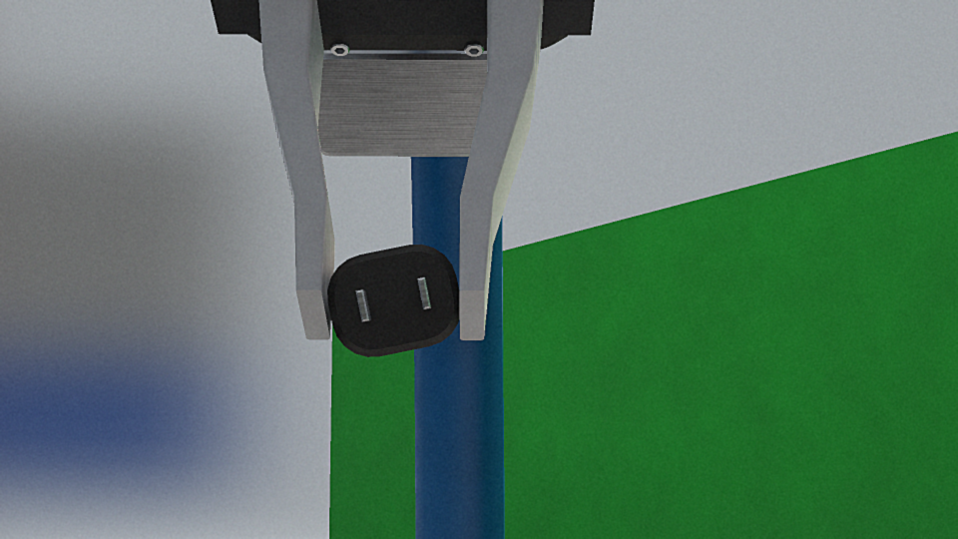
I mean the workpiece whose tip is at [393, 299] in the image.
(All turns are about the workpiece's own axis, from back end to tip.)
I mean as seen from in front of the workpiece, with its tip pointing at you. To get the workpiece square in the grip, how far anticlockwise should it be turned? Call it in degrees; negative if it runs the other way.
-11.7
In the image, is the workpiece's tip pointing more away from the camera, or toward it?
toward
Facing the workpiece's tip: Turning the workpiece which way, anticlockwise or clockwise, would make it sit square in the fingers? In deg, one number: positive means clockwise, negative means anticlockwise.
11.7
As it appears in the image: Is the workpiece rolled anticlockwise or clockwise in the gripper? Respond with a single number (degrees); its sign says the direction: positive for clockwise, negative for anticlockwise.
-11.7
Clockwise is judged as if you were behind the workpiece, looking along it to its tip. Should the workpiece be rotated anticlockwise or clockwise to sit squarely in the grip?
anticlockwise
